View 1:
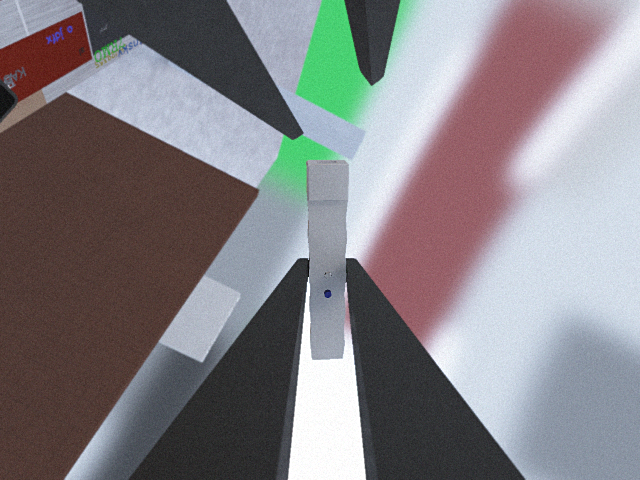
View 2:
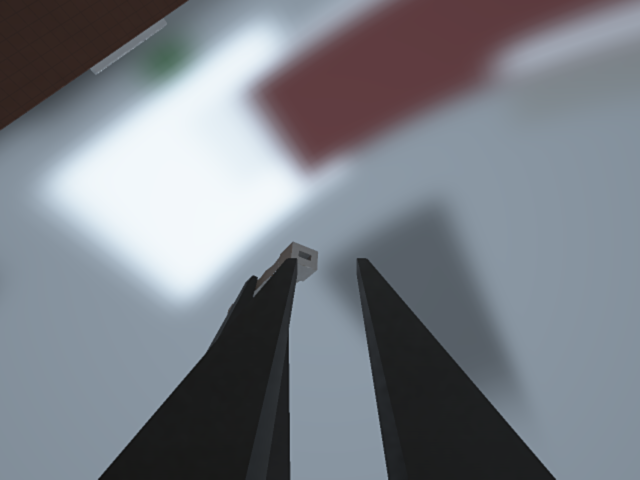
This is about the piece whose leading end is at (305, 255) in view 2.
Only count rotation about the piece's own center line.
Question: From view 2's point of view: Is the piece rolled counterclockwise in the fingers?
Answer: Yes
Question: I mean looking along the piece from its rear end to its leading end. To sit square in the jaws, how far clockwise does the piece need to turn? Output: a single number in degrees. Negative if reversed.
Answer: -5
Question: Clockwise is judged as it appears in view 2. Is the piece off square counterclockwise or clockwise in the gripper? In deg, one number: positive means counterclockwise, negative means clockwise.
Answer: +5
